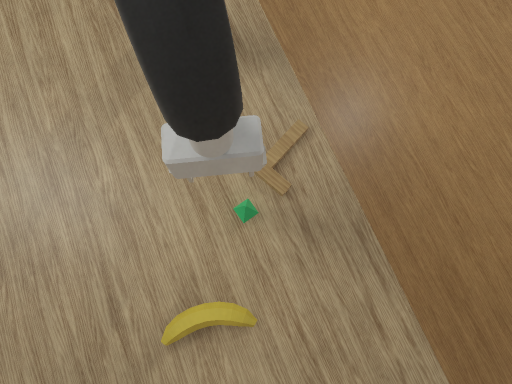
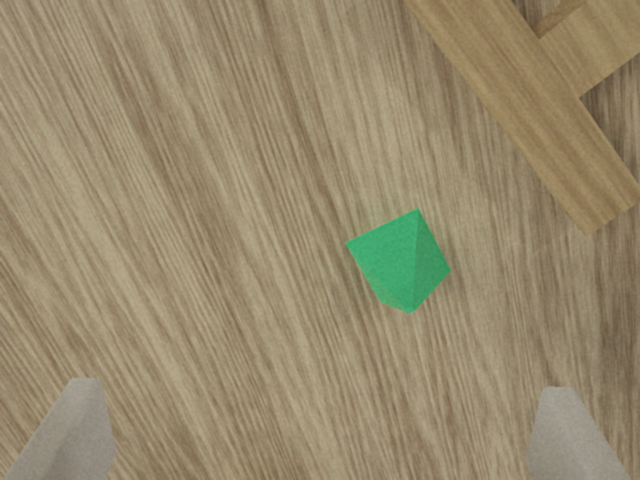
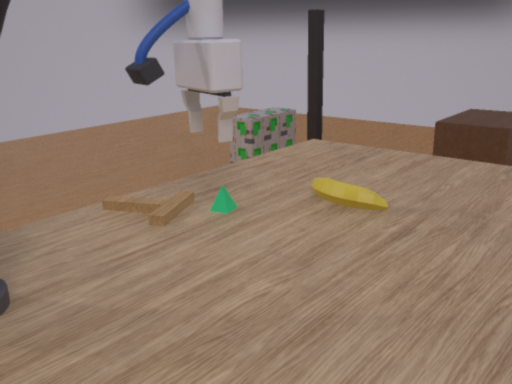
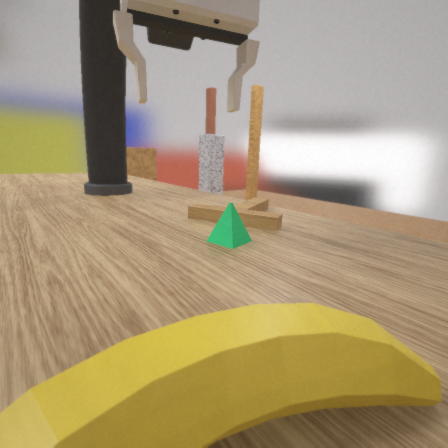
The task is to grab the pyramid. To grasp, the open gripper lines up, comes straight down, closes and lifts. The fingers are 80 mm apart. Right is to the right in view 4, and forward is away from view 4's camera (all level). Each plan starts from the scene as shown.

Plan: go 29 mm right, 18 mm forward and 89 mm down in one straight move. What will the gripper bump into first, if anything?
Nothing

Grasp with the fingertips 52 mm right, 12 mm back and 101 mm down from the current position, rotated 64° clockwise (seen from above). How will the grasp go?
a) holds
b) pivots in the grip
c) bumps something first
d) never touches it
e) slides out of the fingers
a

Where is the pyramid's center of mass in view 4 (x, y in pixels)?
(229, 231)

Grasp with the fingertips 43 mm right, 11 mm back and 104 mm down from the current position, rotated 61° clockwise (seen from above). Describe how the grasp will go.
It's held firmly, and lifts cleanly.

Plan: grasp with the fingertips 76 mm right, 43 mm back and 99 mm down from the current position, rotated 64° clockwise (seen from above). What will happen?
A finger hits the pyramid on the way in.

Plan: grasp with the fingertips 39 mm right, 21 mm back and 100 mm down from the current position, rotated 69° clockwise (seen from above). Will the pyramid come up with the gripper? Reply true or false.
true

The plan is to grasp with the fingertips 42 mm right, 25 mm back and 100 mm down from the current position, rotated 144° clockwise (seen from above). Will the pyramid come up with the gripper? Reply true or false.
true

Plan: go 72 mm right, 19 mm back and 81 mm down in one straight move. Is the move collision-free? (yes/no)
yes

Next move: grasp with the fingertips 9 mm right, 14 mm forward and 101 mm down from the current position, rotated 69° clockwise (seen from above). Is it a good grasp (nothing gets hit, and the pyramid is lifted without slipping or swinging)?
No.

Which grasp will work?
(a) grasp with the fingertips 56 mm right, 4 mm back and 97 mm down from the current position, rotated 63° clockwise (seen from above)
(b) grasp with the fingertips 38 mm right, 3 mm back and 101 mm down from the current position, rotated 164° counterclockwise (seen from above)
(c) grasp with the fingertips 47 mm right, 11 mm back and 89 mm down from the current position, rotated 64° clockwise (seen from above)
(c)
